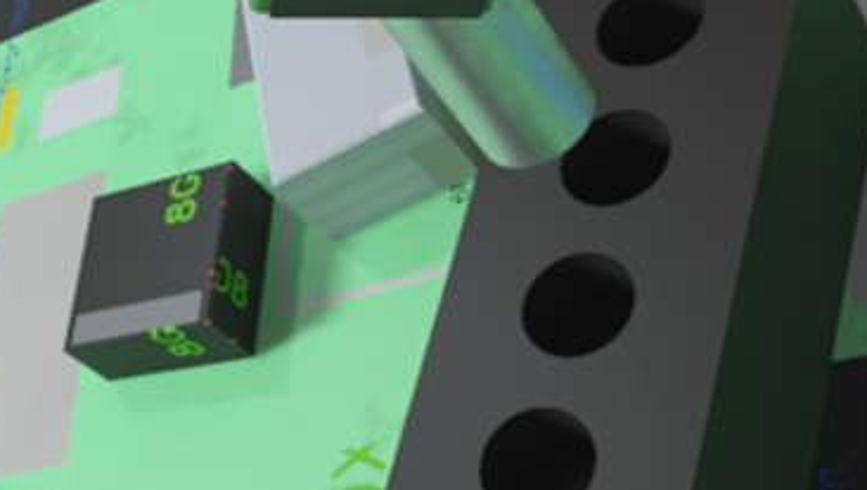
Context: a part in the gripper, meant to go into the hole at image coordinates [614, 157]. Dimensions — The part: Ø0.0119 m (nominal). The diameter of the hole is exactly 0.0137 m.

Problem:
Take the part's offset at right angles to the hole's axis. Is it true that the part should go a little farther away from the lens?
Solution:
Yes
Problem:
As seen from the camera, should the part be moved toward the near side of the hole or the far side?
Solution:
far
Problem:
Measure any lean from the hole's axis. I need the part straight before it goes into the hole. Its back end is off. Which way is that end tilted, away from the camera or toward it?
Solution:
Away from the camera.
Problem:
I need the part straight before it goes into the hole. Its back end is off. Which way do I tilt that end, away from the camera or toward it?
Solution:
Toward the camera.
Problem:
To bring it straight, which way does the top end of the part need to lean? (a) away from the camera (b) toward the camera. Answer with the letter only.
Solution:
b
